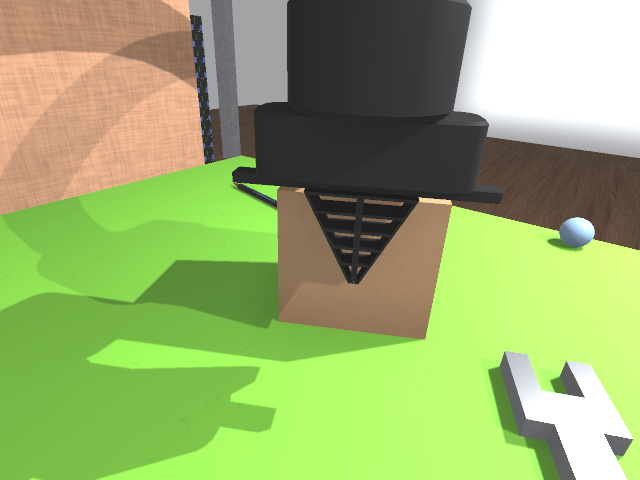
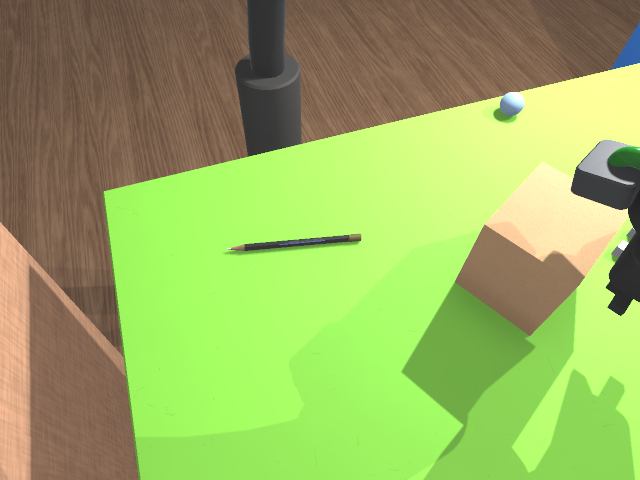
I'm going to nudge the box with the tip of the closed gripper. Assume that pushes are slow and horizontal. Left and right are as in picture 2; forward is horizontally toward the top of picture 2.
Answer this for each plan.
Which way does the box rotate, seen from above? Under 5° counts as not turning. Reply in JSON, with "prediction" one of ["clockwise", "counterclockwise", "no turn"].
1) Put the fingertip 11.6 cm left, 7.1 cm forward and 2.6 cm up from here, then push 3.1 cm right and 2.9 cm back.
{"prediction": "counterclockwise"}
